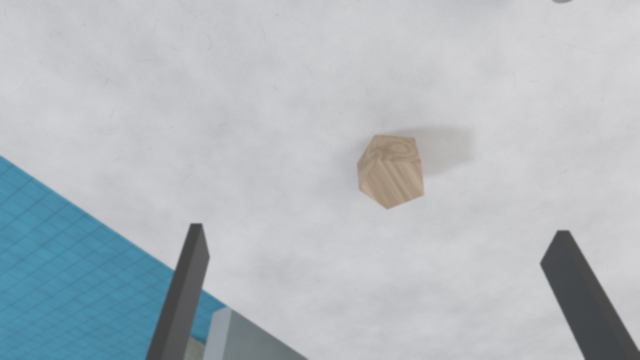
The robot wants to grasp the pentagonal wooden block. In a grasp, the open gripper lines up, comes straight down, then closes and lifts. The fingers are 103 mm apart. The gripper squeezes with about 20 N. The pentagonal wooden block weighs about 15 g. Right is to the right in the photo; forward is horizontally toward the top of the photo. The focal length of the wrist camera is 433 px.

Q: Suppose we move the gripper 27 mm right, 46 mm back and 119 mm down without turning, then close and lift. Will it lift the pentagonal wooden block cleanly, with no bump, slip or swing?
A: Yes

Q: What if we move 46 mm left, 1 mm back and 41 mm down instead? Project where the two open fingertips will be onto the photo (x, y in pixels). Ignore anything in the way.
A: (109, 158) and (381, 163)

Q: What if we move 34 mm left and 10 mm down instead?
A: (107, 214) and (427, 220)

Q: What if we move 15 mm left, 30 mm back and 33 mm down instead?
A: (200, 227) and (454, 232)

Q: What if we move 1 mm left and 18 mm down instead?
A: (214, 198) and (522, 204)

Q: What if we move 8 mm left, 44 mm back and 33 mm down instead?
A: (223, 250) and (464, 255)

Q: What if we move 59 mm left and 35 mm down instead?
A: (67, 165) and (348, 170)

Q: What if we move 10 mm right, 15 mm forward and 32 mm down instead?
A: (248, 137) and (554, 143)

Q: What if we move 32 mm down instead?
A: (225, 172) and (512, 178)
